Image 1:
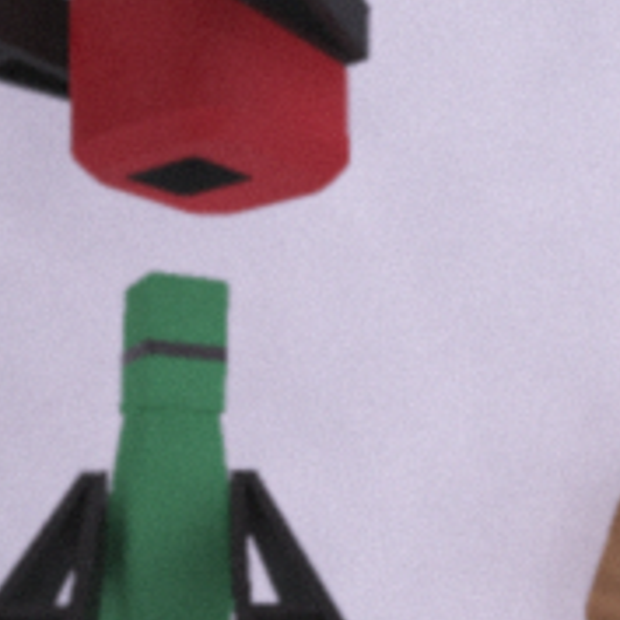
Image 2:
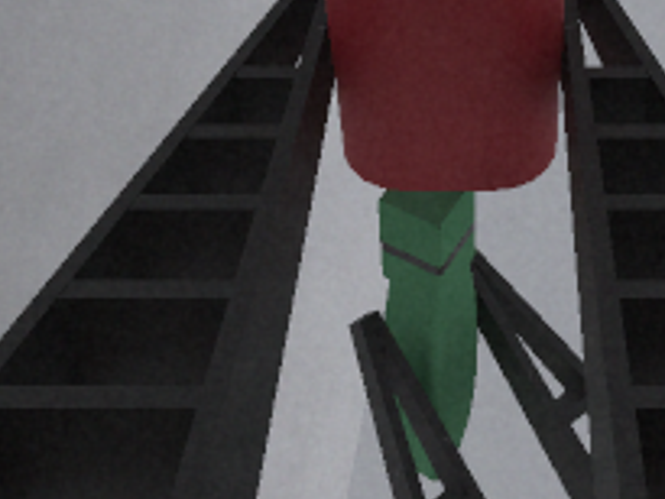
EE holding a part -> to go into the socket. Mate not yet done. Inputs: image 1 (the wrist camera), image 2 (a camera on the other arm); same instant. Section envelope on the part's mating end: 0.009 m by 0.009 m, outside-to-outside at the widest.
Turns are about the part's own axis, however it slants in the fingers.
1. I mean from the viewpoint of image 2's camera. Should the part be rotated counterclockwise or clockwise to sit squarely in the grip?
Clockwise
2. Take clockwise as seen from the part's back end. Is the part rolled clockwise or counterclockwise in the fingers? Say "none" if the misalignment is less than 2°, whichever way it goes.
Clockwise
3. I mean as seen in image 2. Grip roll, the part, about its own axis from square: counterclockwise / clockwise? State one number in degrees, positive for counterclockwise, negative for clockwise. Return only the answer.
22
